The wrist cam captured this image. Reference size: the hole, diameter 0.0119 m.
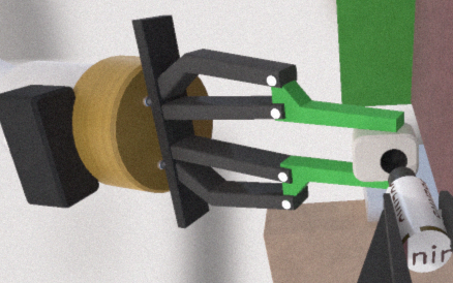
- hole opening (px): (393, 161)
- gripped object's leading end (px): (401, 178)
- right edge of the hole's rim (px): (407, 158)
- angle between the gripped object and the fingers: 19.0°
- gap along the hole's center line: 16.3 mm
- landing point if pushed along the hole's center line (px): (397, 162)
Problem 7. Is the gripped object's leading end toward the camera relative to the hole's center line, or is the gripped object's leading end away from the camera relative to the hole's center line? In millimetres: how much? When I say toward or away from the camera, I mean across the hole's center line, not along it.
away, 0.6 mm
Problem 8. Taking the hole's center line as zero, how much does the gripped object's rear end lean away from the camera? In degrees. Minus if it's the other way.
5.5
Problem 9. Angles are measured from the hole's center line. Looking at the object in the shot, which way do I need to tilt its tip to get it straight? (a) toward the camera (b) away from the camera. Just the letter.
b
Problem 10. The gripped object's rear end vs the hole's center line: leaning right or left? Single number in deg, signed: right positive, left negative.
3.0
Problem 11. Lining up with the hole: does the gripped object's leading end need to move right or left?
left
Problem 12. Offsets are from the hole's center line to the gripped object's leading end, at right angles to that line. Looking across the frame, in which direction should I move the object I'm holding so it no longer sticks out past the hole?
To the left.
